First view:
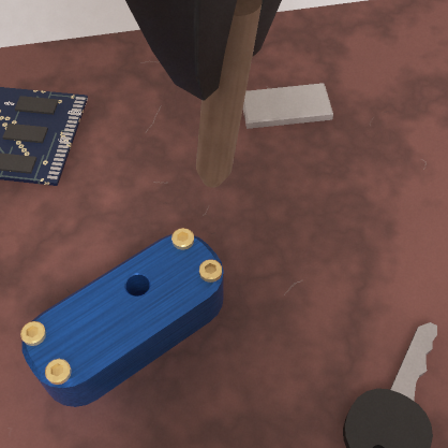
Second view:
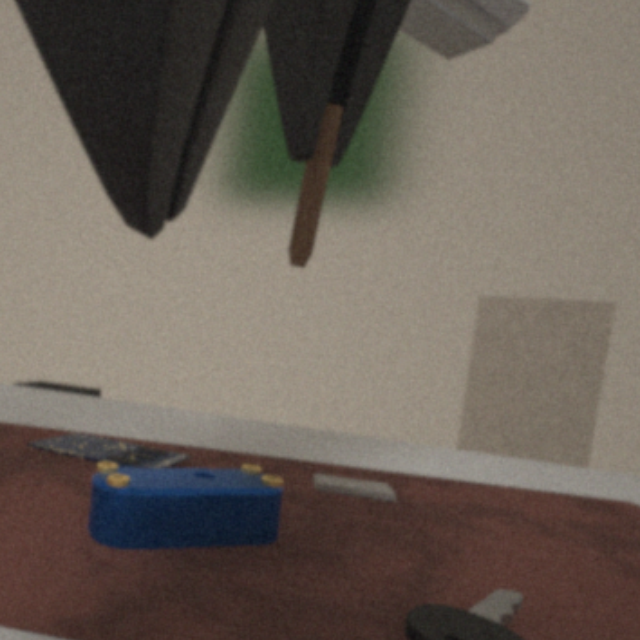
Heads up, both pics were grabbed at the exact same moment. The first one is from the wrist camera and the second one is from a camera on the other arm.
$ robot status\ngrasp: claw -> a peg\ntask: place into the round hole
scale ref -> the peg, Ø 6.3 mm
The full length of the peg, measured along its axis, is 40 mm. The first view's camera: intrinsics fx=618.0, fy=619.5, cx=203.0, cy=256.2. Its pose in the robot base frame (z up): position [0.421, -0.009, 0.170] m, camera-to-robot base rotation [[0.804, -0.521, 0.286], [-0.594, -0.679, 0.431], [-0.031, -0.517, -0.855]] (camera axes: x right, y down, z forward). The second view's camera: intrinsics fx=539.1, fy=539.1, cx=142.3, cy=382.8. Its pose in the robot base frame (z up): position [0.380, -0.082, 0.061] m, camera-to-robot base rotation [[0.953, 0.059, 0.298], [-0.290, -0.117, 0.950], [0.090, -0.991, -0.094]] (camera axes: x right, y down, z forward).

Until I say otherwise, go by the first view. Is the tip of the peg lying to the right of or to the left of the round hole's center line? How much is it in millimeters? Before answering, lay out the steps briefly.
Leading end at (212, 178), round hole at (137, 284)
Gap along the axis ≈ 64.6 mm
Pushed straight in, it lands at (216, 329)
Its miss has a component of 71.5 px right
Scale that way ≈ 3.64 px/mm
Offset = 71.5 / 3.64 = 19.6 mm
Answer: 19.6 mm right
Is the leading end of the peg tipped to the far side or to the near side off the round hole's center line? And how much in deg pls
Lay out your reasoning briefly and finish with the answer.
Leading end at (212, 178)
30 mm back along its center line: (228, 55)
If it were straight, that would be at (208, 42)
The difference has a component of 14.2 px to the near side
At about 5.05 px/mm, that's 14.2 / 5.05 = 2.8 mm
Its upper end leans asin(2.8 / 30) = 5° that way, so its leading end points to the far side
Answer: 5 degrees to the far side
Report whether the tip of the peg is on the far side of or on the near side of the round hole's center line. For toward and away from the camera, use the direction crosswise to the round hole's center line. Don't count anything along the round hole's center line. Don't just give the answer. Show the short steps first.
The first view: leading end at (212, 178), round hole at (137, 284)
The second view: leading end at (297, 266), round hole at (204, 475)
Let g be the gap along the axis, d the offset away from the first view's camera, and s the offset to the right in the first view
s ≈ 19.6 mm
In the first view it looks 15.0 mm out along the axis: 0.49 g + 0.86 d - 0.1 s = 15.0
In the second view it looks 58.1 mm out along the axis: 0.97 g + 0.25 d - 0.01 s = 58.1
Solving: g = 64.5 mm, d = -17.0 mm
Answer: near side
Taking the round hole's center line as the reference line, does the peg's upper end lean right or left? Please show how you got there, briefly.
Leading end at (212, 178)
30 mm back along its center line: (228, 55)
If it were straight, that would be at (208, 42)
The difference has a component of 17.2 px right
At about 7.26 px/mm, that's 17.2 / 7.26 = 2.4 mm
Its upper end leans asin(2.4 / 30) = 5° that way, so its leading end points left
Answer: right
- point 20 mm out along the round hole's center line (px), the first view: (127, 246)
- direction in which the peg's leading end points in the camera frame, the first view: [-0.06, 0.45, 0.89]
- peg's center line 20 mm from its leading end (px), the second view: (313, 189)
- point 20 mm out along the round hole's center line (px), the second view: (210, 413)
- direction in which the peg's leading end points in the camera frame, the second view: [-0.15, 0.97, 0.20]
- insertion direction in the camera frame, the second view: [-0.09, 0.99, 0.09]
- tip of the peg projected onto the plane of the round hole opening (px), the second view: (270, 499)
